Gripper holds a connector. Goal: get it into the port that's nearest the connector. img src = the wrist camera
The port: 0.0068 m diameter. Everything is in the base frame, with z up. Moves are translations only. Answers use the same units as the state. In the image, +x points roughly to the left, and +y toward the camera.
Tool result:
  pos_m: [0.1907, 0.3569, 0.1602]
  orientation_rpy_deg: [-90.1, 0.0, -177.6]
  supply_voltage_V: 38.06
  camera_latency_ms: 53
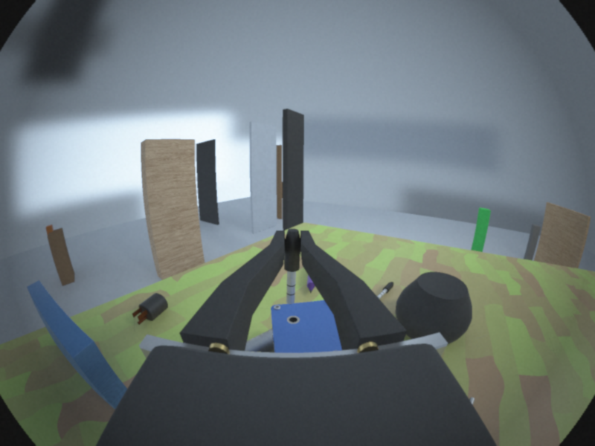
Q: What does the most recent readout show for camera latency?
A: 53 ms
